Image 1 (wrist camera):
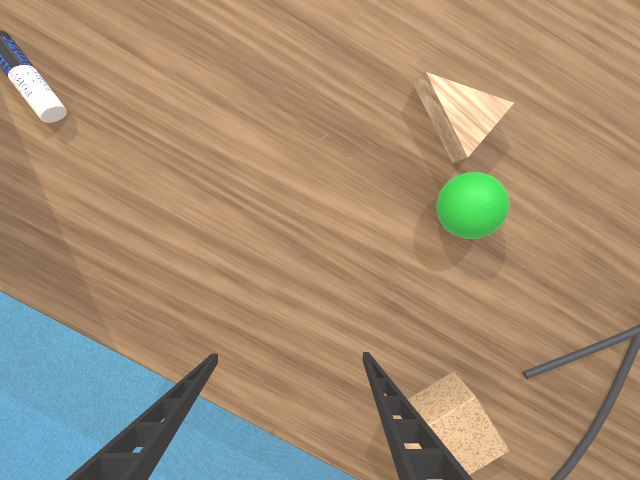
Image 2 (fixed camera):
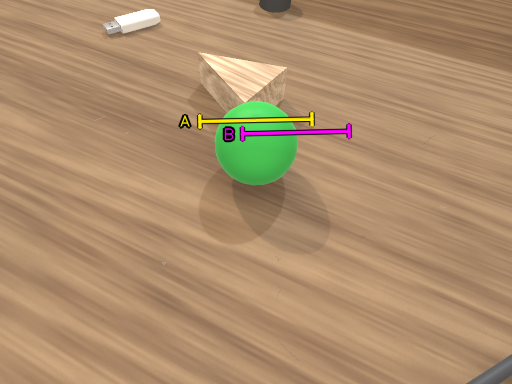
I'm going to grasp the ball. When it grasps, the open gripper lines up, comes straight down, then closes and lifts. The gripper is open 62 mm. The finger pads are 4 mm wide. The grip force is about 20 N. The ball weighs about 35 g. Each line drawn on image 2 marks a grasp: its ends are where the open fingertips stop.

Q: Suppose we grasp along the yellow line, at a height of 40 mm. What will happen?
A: It slips out of the fingers as they lift.
